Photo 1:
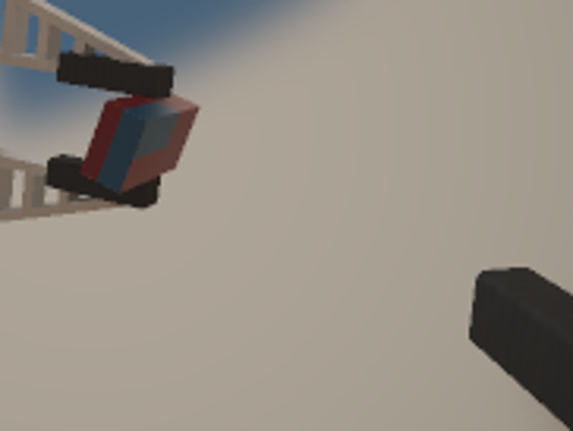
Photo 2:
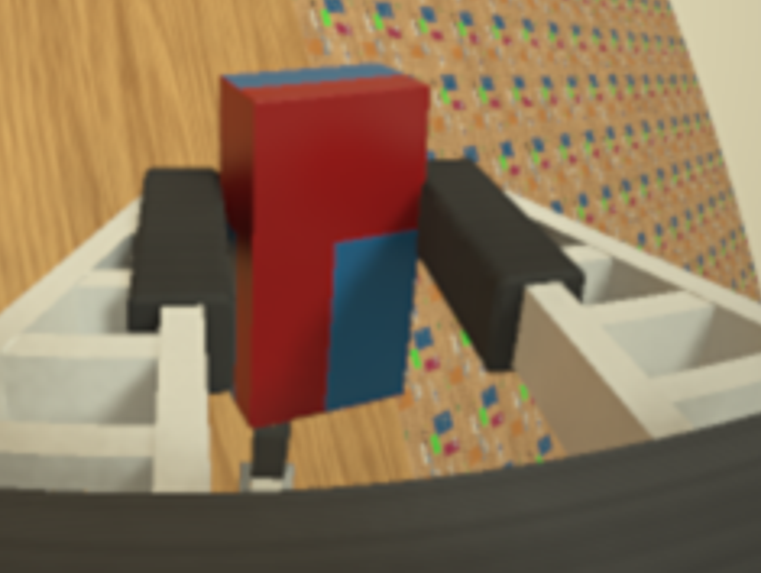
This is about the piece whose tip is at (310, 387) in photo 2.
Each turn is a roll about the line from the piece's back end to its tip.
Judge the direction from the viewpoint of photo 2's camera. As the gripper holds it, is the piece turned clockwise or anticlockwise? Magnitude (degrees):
15° anticlockwise
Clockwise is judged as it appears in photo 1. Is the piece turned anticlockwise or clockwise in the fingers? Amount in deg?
15° clockwise
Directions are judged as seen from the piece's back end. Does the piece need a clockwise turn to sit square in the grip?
Yes
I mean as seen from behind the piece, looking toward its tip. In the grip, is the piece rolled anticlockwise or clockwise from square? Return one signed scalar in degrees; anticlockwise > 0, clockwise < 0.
15
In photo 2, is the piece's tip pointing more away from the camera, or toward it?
Away
